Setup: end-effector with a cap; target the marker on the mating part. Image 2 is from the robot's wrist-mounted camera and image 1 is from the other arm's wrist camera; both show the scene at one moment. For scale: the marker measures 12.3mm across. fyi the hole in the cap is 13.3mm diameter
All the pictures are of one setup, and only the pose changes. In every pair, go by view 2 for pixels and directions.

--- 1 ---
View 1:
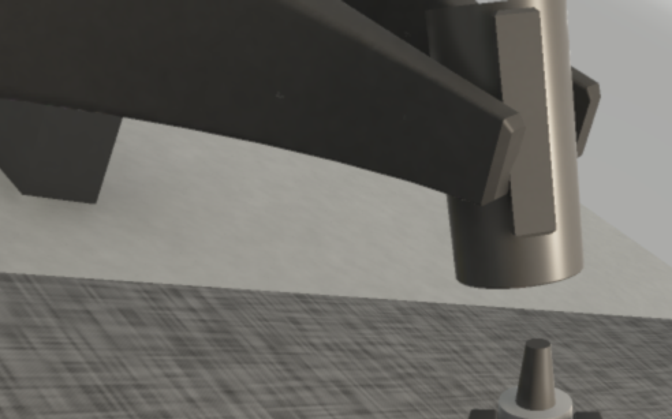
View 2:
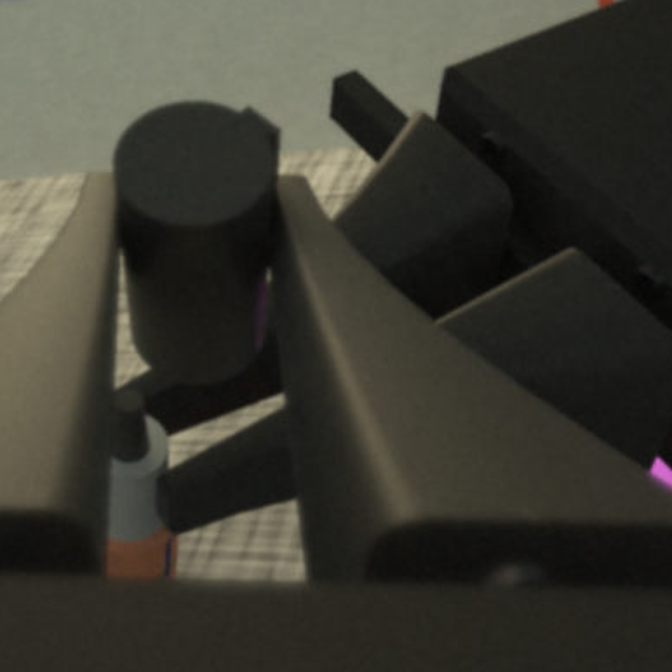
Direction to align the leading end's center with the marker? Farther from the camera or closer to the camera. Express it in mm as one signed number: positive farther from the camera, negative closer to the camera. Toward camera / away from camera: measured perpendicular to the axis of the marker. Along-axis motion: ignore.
-1.3
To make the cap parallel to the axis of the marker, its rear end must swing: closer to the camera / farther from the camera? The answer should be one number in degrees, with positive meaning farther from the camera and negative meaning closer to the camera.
9.9
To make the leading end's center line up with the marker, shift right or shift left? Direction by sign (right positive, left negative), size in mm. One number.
-8.5
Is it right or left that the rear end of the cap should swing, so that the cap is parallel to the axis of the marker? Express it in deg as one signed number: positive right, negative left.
3.2
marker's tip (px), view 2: (128, 400)

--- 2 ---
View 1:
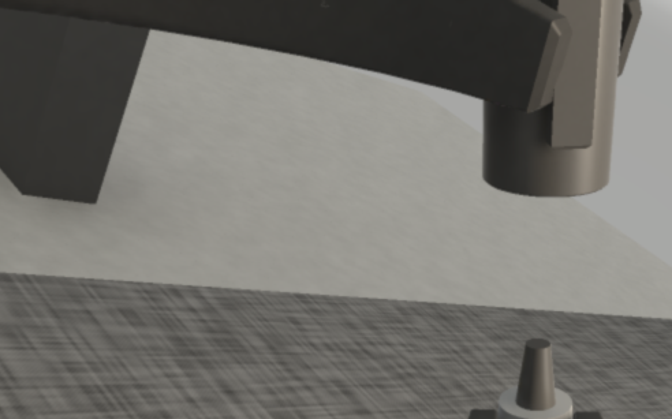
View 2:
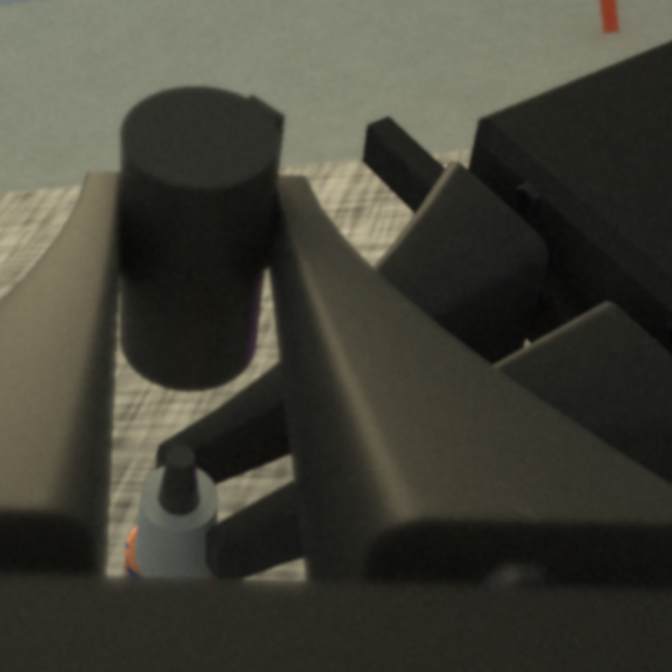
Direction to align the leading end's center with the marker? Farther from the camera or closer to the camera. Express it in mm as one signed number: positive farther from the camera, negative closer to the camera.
0.0
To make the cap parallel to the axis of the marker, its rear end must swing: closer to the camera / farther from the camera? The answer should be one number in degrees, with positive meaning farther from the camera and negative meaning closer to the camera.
0.0
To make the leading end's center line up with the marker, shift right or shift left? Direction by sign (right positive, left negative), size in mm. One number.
0.0
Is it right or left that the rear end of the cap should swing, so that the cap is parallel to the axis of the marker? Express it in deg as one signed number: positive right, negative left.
0.0
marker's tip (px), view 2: (181, 456)
